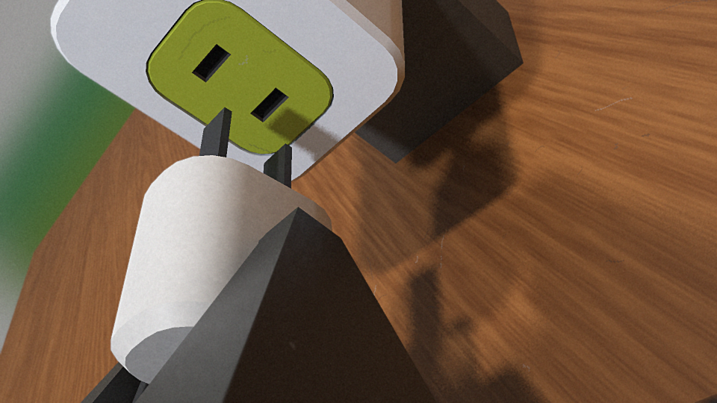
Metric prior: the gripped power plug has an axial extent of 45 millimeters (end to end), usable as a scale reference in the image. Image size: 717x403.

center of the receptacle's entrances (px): [240, 85]
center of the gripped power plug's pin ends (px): [248, 136]
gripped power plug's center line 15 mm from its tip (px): [242, 200]
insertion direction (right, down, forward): [0.03, -0.68, 0.73]
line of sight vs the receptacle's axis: 35°
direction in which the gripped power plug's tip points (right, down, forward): [-0.05, -0.74, 0.67]
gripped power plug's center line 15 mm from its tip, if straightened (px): [234, 195]
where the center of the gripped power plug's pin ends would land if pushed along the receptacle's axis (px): [255, 108]

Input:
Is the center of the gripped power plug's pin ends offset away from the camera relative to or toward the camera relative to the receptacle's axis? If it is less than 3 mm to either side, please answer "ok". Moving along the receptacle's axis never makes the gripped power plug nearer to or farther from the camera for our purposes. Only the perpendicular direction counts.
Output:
away

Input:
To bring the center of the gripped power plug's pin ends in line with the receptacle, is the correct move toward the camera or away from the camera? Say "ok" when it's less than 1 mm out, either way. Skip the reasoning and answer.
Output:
toward

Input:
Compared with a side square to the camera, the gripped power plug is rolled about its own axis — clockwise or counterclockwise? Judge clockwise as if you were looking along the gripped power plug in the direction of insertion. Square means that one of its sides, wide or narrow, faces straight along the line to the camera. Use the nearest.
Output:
clockwise

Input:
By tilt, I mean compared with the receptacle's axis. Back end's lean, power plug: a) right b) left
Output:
a

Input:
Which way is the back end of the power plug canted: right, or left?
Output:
It's canted right.

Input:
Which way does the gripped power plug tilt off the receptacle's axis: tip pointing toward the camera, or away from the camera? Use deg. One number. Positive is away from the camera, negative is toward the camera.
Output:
-3
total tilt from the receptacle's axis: 6°
